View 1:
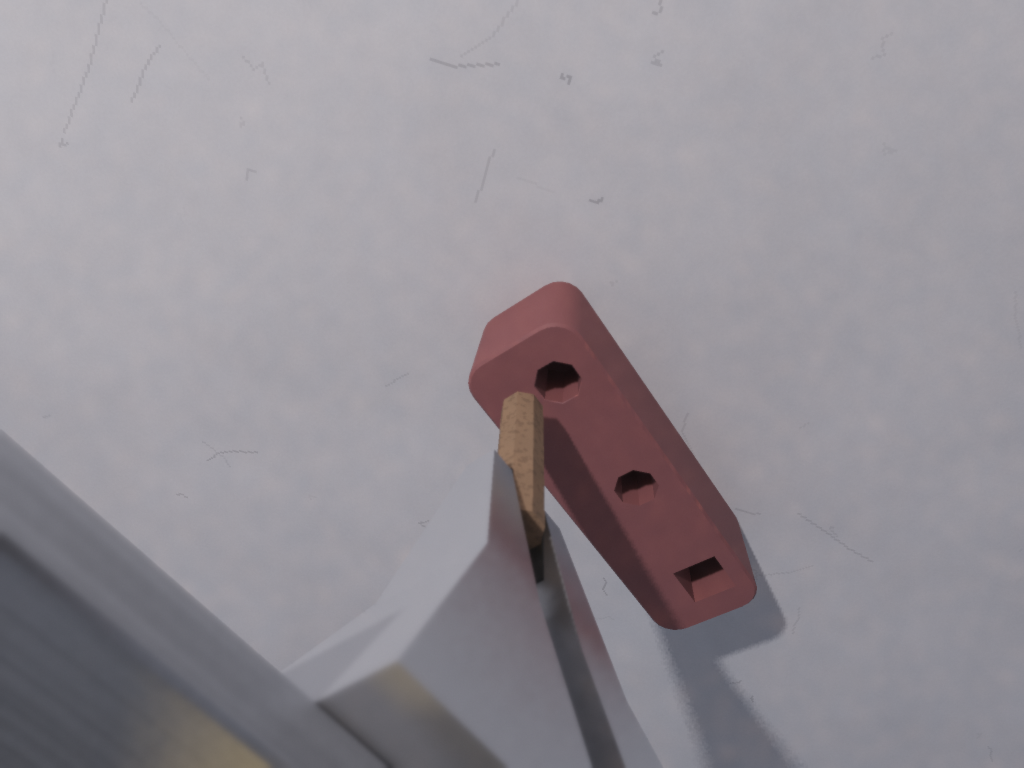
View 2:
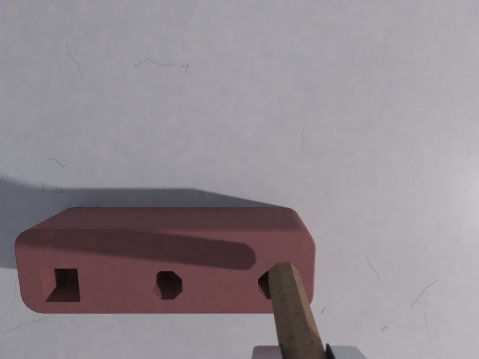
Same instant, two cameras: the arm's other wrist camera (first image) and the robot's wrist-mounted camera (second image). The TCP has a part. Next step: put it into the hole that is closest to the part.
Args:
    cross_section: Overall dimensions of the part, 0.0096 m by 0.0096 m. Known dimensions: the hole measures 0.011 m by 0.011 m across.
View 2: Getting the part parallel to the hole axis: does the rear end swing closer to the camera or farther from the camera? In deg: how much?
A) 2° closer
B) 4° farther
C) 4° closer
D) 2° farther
C
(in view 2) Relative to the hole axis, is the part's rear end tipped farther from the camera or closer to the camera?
Farther
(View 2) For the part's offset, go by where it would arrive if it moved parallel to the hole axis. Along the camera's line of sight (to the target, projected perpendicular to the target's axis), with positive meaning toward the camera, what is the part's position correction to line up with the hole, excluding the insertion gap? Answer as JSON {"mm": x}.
{"mm": -8}
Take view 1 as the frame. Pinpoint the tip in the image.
(522, 410)
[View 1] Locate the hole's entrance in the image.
(558, 382)
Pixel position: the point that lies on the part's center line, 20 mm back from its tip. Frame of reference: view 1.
(520, 454)
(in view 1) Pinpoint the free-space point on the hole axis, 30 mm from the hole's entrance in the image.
(552, 449)
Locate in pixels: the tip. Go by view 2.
(283, 275)
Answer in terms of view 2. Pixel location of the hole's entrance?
(273, 285)
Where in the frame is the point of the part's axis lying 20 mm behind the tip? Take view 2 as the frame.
(293, 316)
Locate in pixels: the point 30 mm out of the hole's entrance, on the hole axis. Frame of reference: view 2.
(284, 341)
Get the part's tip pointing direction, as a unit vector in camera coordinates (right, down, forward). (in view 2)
[0.00, -0.26, 0.96]
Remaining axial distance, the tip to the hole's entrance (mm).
9 mm
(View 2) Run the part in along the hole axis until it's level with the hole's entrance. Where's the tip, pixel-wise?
(279, 263)
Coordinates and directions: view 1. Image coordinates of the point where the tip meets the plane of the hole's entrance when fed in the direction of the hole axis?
(525, 391)
